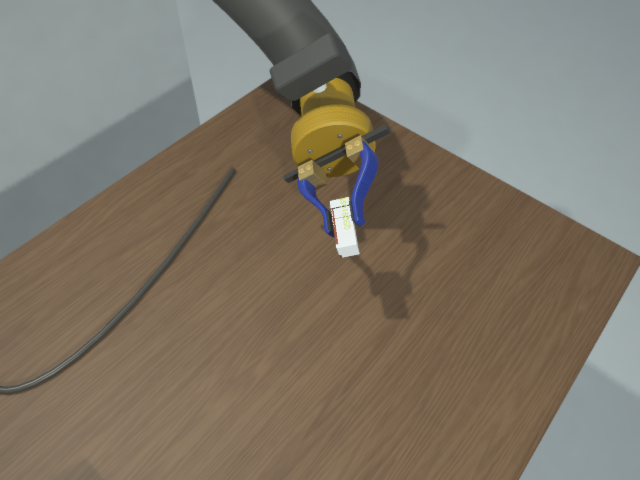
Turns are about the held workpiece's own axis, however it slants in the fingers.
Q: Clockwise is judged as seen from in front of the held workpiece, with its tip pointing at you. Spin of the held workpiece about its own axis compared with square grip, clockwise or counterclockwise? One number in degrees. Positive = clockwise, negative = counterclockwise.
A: 21

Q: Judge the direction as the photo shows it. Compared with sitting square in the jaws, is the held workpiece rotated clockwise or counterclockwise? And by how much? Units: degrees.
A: 21° clockwise

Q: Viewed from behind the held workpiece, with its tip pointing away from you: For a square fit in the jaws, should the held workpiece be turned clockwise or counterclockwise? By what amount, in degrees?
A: 21° clockwise
